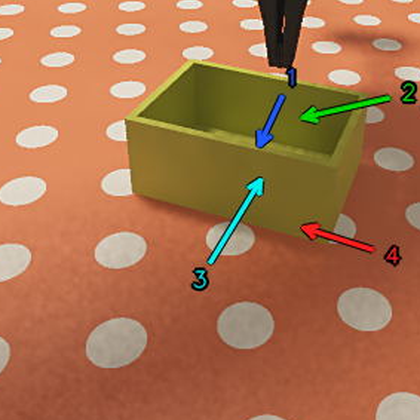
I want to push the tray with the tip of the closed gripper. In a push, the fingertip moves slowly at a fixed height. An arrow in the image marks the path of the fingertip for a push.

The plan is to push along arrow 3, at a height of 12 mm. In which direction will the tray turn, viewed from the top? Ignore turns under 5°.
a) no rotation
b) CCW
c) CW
b
